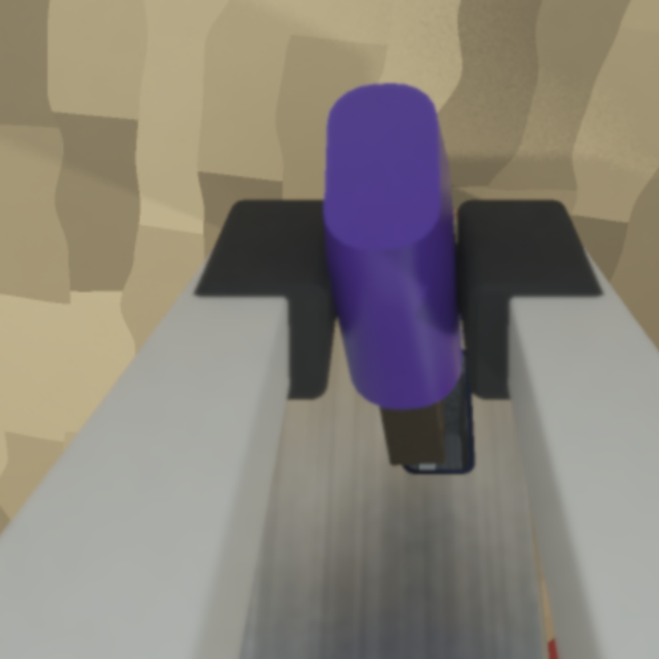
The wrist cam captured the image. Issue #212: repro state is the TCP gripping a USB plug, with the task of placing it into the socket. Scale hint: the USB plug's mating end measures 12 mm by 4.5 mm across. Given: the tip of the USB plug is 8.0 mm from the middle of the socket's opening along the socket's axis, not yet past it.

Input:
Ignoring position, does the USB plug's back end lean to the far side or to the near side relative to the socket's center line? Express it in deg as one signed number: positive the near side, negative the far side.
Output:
10

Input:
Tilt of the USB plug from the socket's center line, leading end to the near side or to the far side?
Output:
Far side

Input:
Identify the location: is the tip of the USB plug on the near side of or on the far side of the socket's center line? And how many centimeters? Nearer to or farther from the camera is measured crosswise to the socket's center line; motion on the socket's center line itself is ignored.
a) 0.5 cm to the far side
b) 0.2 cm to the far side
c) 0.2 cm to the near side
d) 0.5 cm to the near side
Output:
d

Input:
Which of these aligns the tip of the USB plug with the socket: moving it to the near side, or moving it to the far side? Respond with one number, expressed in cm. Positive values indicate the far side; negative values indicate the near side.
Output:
0.5
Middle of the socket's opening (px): [436, 408]
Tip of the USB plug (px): [416, 397]
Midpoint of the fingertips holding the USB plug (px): [398, 246]
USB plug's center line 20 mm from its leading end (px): [396, 260]
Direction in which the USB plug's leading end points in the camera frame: [0.08, 0.66, 0.75]
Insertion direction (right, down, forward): [0.00, 0.78, 0.62]
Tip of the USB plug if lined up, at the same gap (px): [438, 348]
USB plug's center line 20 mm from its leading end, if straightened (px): [418, 221]
